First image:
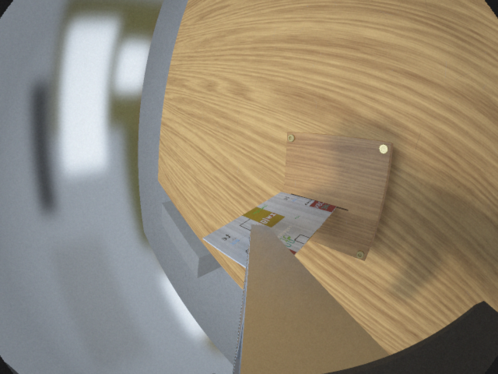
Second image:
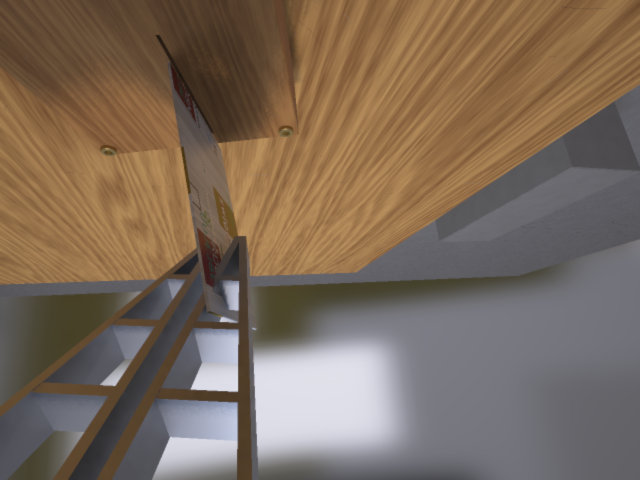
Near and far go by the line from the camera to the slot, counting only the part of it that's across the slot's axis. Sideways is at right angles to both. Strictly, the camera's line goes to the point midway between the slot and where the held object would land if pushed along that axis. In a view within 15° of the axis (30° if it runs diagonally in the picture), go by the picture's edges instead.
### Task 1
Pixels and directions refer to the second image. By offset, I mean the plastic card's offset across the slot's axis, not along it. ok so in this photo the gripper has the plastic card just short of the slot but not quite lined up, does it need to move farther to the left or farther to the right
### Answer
farther to the left
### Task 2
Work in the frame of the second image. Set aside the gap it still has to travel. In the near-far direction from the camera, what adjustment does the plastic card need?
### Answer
Move it nearer the camera.
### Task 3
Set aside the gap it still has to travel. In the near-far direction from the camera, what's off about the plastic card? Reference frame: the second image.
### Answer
It's too far from the camera.
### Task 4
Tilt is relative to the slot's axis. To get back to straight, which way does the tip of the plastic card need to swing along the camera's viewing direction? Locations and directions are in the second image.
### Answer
Toward the camera
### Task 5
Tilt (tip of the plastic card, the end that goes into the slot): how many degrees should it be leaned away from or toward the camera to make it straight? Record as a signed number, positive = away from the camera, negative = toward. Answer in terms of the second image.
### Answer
-5°
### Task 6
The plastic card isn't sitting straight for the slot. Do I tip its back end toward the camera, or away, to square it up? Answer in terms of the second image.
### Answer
Away
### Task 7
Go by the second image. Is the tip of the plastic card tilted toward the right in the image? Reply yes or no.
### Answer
no
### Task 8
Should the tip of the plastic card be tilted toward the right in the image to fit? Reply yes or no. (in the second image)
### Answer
yes
